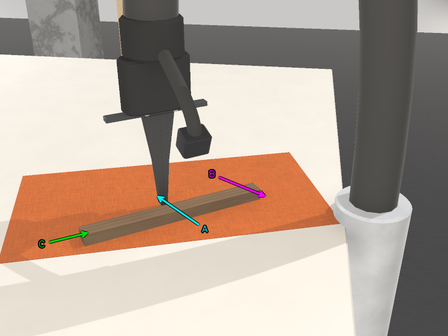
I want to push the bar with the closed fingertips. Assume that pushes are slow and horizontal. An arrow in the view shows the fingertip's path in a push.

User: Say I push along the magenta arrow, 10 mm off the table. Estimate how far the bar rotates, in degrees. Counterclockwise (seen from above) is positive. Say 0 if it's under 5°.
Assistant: -13

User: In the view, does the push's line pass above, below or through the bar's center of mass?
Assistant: Above it

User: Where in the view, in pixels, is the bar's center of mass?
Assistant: [175, 212]

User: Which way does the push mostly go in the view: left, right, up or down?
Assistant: right
